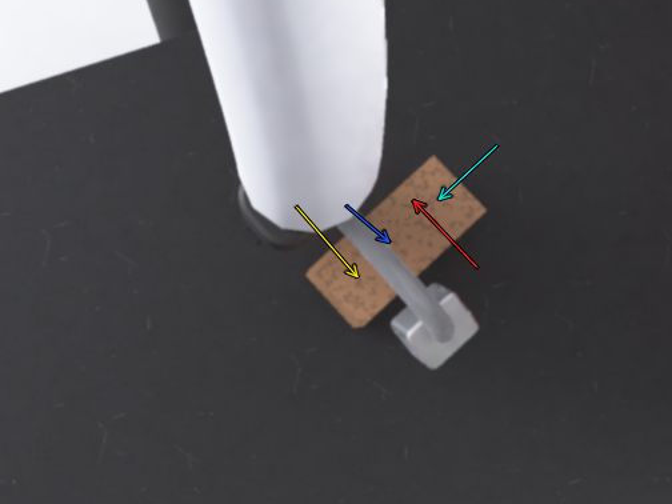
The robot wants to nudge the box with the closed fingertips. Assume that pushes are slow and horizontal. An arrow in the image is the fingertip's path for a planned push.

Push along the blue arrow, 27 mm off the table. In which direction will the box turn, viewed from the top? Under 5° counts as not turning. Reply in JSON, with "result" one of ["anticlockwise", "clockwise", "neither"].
{"result": "neither"}
